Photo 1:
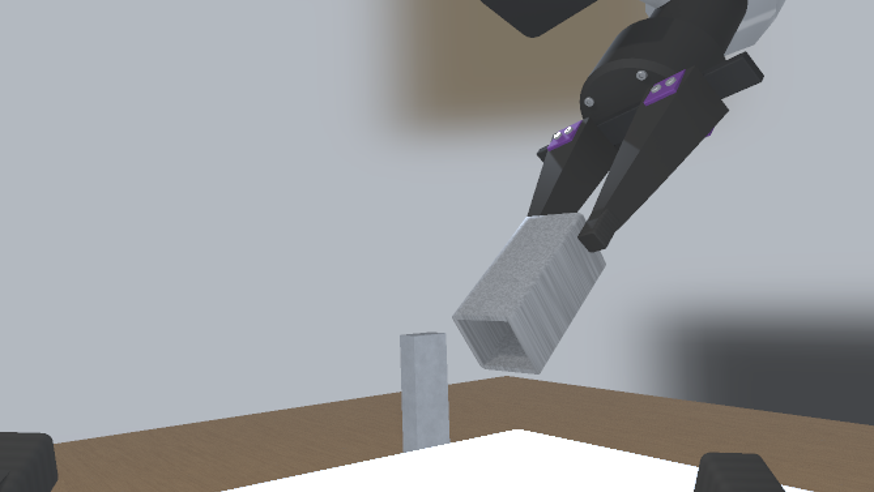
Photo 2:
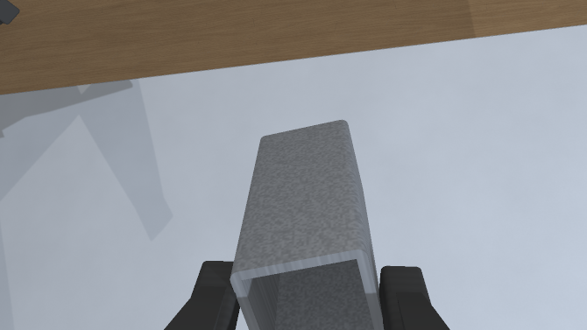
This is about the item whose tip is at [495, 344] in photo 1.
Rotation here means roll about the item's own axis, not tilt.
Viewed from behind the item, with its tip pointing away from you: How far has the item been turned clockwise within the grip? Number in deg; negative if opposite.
-15
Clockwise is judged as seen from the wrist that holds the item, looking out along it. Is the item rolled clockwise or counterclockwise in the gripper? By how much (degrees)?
Counterclockwise, 15°
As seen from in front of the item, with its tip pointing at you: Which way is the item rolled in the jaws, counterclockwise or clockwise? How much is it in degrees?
Clockwise, 15°
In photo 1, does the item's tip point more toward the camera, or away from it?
Toward
